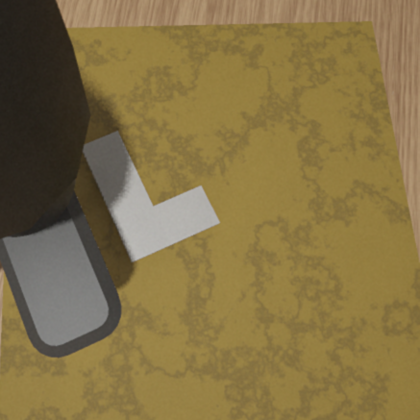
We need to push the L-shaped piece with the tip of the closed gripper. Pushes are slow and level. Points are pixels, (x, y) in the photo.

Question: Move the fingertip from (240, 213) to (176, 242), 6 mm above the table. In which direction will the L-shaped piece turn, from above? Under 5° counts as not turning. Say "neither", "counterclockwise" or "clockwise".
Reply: clockwise
